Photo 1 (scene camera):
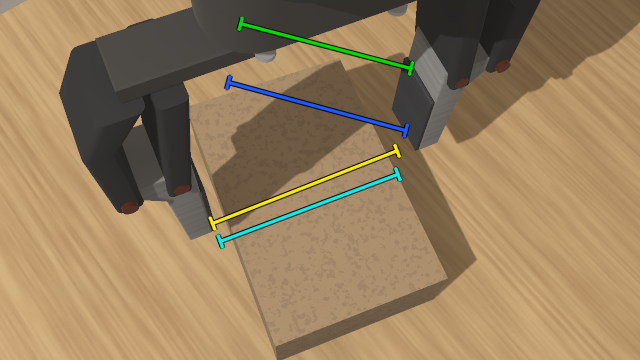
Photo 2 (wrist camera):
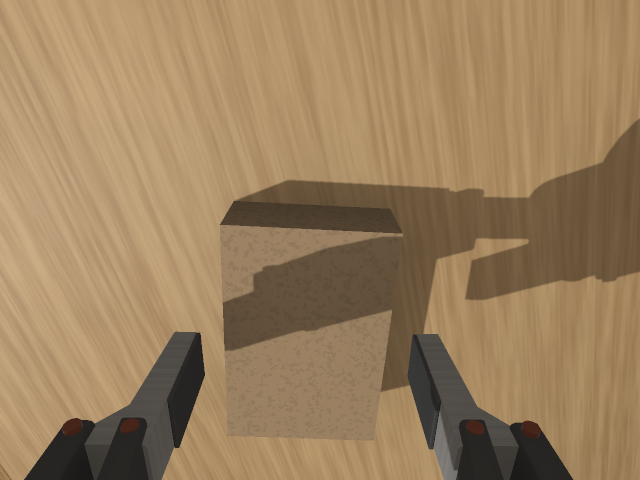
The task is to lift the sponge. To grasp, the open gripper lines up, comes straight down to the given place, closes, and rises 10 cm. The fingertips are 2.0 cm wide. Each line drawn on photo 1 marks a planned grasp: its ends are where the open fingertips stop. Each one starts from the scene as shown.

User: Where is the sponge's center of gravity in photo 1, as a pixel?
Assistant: (309, 202)

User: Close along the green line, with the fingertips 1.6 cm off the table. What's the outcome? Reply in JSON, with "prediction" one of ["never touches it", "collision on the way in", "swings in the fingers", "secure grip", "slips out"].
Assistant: {"prediction": "never touches it"}

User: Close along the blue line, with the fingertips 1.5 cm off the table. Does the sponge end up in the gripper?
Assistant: No
